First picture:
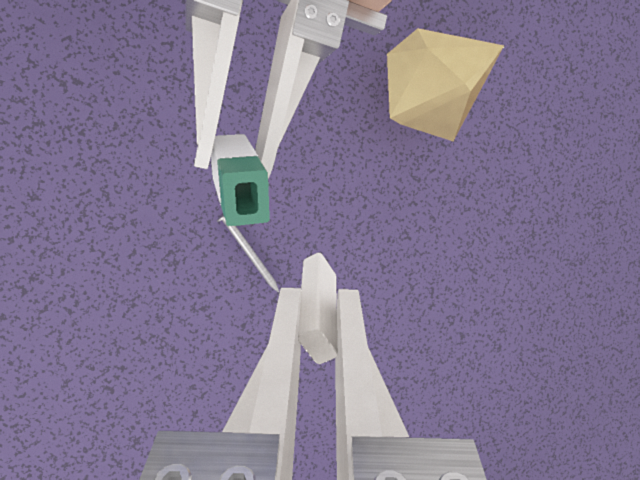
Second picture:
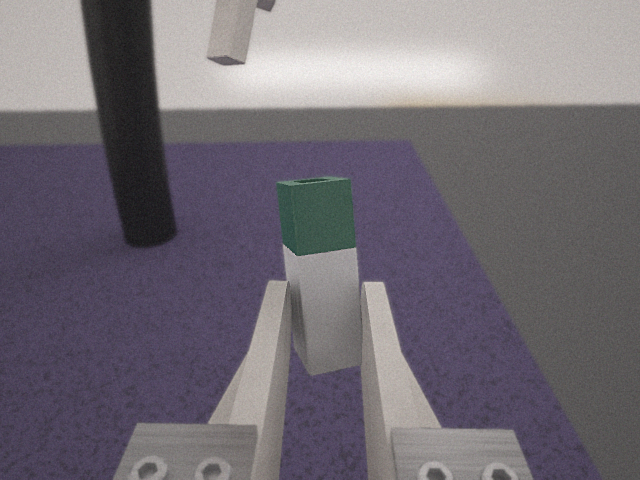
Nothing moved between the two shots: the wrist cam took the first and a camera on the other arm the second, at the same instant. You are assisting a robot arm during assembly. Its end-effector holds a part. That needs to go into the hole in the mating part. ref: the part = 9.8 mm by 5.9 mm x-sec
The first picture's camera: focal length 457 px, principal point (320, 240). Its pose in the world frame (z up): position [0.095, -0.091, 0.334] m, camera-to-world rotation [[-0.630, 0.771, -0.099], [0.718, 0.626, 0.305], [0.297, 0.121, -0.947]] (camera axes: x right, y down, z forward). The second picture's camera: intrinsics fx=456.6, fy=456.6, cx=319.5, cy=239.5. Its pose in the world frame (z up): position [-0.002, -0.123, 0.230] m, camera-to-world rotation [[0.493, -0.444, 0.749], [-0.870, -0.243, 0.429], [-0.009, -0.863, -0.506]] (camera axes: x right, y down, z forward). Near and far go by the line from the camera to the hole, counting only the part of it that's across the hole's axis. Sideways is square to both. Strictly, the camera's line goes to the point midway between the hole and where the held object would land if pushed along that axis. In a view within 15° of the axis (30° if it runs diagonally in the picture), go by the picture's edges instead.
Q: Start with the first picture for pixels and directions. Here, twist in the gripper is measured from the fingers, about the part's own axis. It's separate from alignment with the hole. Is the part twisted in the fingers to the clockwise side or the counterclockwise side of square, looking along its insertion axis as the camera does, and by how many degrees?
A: the counterclockwise side, 32 degrees
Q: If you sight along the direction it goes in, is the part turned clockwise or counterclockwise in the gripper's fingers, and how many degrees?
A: Counterclockwise, 32 degrees
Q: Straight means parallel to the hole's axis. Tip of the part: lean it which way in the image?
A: Left
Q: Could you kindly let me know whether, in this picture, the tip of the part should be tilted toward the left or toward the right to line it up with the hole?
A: The tip should be tilted toward the left.
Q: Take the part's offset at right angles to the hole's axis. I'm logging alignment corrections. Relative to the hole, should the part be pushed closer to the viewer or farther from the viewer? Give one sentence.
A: It should be pushed closer to the viewer.
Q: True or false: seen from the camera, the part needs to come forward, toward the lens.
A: True
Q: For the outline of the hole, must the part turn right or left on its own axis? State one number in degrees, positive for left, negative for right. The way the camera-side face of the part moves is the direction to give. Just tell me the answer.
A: -32
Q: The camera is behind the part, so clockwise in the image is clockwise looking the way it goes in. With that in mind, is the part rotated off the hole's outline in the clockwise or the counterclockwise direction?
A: It's rotated off in the counterclockwise direction.
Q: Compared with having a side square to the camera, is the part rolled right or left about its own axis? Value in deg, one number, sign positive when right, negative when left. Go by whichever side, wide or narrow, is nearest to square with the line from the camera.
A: -32
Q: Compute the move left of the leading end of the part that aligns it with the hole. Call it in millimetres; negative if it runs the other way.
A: +10.0
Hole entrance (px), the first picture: (246, 198)
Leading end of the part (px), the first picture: (319, 268)
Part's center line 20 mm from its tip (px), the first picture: (318, 311)
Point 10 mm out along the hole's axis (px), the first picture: (252, 211)
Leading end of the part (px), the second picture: (225, 61)
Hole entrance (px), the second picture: (311, 180)
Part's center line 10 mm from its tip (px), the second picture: (233, 19)
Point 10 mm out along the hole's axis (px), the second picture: (307, 137)
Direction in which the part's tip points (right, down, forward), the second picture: [-0.20, 0.98, 0.09]
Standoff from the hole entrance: 29.8 mm
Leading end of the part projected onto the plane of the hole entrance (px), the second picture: (240, 185)
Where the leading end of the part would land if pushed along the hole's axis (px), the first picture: (294, 224)
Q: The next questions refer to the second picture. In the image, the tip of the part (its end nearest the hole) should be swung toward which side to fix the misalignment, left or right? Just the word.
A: right
